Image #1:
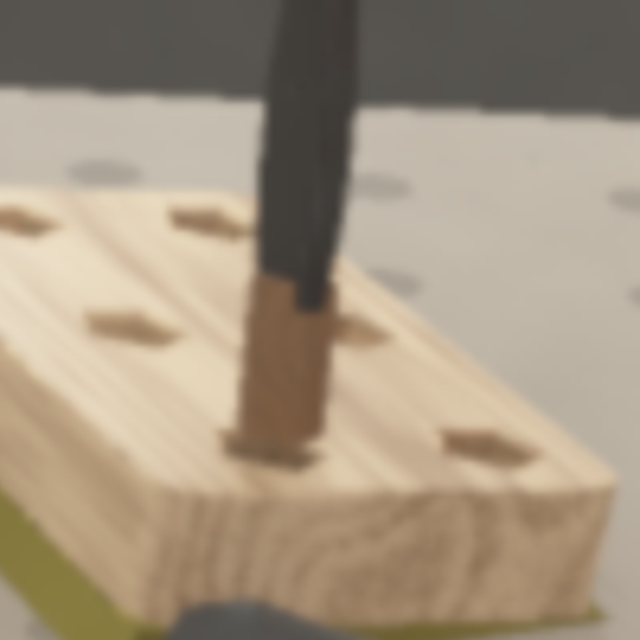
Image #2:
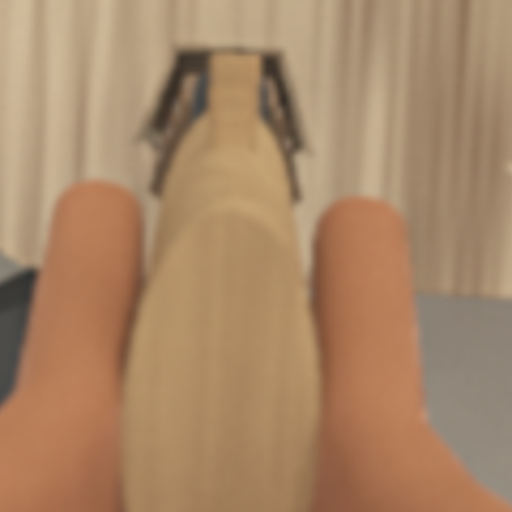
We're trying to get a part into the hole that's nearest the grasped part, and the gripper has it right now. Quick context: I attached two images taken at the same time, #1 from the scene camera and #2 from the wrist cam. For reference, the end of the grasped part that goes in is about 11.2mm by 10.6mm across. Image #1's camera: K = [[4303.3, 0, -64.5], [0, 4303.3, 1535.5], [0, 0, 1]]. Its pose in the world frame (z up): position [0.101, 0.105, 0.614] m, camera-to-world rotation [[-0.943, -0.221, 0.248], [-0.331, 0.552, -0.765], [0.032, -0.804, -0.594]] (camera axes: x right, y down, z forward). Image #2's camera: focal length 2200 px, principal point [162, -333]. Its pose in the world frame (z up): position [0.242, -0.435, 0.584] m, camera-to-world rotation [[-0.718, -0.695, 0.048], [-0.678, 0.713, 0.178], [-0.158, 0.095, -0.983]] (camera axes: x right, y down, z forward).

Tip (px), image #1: [276, 436]
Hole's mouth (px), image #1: [269, 449]
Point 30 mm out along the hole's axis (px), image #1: [315, 203]
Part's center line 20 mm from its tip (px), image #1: [293, 266]
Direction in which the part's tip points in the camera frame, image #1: [-0.07, 0.91, 0.41]
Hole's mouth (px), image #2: [224, 122]
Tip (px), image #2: [227, 136]
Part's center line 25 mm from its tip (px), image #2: [226, 183]
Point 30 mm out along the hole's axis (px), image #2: [217, 257]
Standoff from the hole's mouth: 1.8 mm
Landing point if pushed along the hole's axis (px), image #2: [227, 129]
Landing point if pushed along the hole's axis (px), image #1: [273, 451]

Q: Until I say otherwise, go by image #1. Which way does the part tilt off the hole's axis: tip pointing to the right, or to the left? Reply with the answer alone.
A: Right

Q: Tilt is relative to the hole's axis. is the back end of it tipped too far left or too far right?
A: left

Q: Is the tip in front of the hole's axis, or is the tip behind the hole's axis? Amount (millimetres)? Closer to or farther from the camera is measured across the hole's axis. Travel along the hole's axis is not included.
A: 0.4 mm in front

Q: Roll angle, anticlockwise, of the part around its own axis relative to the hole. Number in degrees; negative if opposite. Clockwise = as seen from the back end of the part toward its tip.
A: 0

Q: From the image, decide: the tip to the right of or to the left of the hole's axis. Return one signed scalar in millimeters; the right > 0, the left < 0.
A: 0.5

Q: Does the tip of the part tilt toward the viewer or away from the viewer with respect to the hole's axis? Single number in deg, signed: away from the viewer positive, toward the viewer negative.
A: -9

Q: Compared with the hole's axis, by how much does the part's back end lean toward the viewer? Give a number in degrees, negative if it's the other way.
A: -9
